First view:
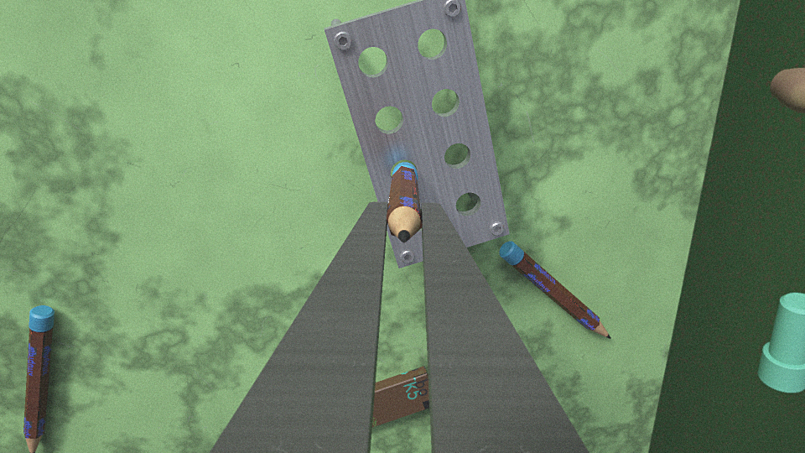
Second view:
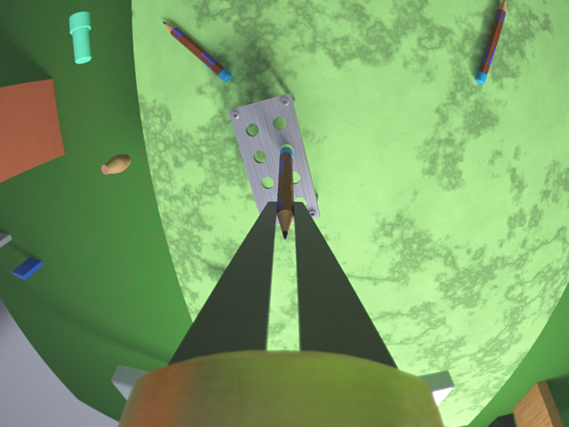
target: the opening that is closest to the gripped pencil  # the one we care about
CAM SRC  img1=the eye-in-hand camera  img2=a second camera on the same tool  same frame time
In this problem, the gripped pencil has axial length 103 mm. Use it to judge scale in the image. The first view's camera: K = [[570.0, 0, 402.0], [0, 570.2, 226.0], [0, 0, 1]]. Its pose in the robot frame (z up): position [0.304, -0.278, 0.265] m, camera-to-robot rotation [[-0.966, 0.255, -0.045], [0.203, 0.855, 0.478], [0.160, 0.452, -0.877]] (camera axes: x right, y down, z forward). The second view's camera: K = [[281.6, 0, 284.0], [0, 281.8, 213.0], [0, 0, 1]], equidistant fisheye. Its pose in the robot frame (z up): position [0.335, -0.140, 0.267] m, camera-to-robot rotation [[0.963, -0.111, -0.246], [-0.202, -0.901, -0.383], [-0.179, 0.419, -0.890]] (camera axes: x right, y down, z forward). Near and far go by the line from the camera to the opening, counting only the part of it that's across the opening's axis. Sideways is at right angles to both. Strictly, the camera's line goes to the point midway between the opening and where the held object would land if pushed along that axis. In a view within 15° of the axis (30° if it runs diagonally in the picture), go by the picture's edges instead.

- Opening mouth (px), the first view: [403, 172]
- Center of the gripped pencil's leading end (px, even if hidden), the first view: [405, 174]
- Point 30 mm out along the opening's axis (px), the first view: [416, 201]
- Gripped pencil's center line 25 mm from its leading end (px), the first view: [404, 184]
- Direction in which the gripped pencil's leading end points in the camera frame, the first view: [0.01, -0.25, 0.97]
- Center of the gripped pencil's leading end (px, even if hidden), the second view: [286, 152]
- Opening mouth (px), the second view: [286, 151]
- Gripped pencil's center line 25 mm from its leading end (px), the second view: [286, 166]
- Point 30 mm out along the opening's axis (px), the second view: [279, 159]
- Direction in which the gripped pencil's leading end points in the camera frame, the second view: [0.01, -0.62, 0.79]
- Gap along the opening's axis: 2.7 mm
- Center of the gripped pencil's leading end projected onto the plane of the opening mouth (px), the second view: [286, 151]
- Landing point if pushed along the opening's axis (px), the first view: [403, 171]
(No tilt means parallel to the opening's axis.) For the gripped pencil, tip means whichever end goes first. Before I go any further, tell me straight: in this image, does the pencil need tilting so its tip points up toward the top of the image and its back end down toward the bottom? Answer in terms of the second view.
No
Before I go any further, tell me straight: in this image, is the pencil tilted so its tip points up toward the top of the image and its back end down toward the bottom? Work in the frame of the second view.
Yes
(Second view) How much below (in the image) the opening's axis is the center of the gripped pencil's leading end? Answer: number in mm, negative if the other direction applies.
0.3
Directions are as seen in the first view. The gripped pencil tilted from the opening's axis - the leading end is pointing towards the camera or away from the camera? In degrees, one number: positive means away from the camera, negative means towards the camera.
16
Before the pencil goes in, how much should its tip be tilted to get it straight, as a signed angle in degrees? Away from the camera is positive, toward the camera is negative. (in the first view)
-16°
